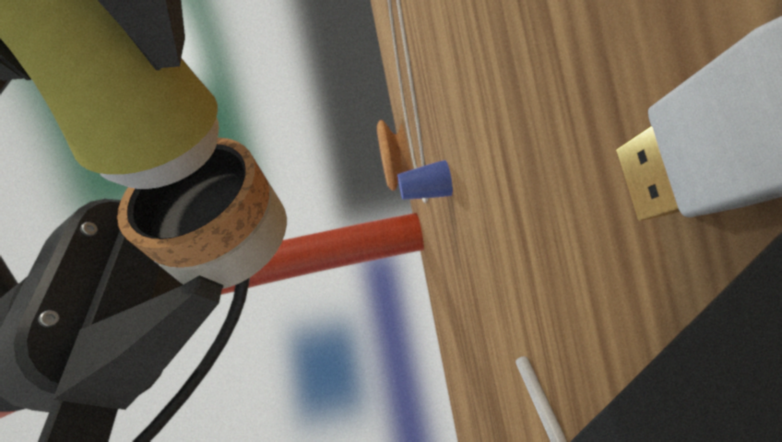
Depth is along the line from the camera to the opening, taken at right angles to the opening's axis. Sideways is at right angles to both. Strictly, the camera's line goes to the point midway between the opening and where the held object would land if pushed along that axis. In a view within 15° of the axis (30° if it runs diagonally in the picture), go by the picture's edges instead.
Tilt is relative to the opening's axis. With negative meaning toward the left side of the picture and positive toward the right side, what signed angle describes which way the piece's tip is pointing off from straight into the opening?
-5°
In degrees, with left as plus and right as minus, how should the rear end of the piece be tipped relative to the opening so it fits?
+5°
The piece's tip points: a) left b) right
a
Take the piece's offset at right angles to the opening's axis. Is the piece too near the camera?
No
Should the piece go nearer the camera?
Yes
